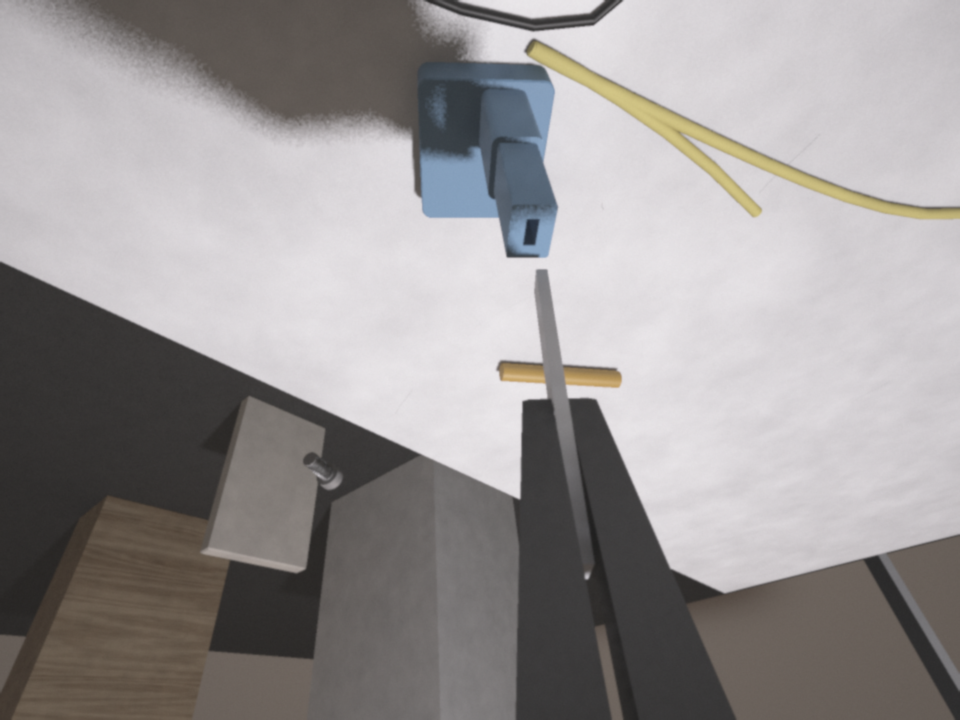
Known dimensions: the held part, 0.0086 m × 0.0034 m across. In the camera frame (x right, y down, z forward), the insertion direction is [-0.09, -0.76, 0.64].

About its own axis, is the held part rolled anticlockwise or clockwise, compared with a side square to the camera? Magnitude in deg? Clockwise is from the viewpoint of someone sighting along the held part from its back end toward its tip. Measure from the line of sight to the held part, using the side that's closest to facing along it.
10 deg clockwise
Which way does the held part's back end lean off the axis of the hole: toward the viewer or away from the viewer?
toward
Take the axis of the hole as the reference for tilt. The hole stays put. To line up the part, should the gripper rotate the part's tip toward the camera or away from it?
Rotate the tip 2° toward the camera.
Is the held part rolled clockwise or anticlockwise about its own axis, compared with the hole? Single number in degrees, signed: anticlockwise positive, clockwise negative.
5
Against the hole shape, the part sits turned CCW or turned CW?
CCW
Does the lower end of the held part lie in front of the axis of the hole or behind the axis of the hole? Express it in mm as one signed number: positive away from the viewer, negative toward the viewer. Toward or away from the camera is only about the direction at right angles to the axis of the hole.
12.7
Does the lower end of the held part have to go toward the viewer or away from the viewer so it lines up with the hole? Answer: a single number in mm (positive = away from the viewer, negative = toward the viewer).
-12.7
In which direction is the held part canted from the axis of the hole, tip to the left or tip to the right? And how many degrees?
4 deg right
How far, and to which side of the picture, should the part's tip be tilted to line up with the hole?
4° to the left
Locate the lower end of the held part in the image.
x=540, y=280
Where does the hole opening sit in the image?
x=531, y=232
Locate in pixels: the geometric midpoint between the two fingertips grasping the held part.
x=557, y=406
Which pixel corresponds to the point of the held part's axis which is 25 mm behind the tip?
x=549, y=342
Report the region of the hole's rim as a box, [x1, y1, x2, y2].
[522, 219, 539, 245]
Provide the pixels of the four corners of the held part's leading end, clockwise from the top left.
x=535, y=269, x=547, y=268, x=545, y=291, x=533, y=291
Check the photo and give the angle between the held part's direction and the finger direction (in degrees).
12
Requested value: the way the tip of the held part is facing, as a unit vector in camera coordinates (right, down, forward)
[-0.01, -0.76, 0.65]
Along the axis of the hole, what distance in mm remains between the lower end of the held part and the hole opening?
6.6 mm
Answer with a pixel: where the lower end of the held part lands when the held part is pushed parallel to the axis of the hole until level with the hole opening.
x=537, y=266
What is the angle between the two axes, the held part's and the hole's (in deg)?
4
